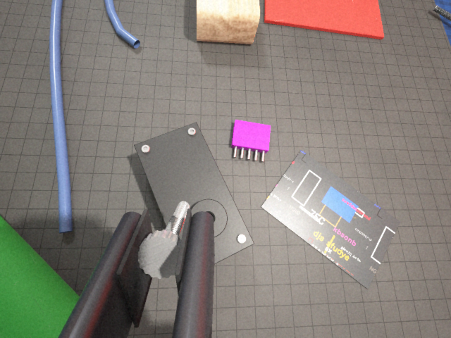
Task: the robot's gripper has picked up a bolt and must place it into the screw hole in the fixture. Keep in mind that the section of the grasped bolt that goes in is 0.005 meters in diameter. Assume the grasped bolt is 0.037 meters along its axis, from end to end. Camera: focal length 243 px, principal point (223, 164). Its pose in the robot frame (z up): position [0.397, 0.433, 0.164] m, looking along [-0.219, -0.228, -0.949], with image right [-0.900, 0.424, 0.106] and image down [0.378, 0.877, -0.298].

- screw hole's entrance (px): (208, 218)
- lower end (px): (183, 206)
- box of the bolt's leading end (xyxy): [177, 200, 189, 212]
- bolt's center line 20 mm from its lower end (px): (173, 228)
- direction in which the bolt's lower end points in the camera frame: [0.00, -0.18, 0.98]
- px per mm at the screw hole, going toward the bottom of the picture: 1.9
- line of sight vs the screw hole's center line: 6 degrees

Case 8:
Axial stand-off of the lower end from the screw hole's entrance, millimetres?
Unclear from nearly end-on: roughly 22 to 36 mm. A side view would settle it.
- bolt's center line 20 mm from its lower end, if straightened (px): (180, 198)
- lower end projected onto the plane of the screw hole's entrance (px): (186, 214)

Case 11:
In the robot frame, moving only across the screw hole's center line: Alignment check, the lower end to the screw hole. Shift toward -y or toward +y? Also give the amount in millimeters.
6.5 mm +y

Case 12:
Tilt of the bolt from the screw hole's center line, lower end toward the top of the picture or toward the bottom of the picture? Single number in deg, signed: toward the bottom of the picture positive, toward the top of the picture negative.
-28

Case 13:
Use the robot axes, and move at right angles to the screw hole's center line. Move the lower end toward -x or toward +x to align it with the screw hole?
-x

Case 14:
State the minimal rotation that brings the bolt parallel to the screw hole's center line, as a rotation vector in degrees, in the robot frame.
[23, -17, 0]

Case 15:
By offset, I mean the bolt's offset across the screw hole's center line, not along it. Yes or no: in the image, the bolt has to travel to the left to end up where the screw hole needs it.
No

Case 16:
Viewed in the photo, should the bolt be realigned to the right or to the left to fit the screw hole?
Right

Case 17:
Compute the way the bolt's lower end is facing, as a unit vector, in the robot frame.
[-0.28, -0.38, -0.88]

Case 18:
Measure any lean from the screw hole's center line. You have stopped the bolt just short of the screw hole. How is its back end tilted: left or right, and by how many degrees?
Left, 5°

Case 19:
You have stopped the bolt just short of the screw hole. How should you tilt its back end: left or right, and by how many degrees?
Right, 5°

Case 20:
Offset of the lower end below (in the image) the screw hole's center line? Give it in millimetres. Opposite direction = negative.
-1.8
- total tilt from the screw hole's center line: 28 degrees
